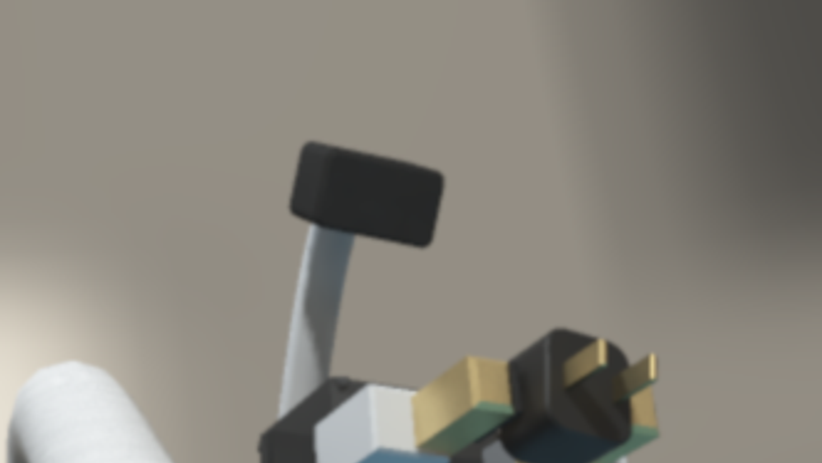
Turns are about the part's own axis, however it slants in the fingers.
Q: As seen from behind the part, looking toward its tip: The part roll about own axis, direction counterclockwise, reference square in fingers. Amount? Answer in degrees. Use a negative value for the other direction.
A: 7
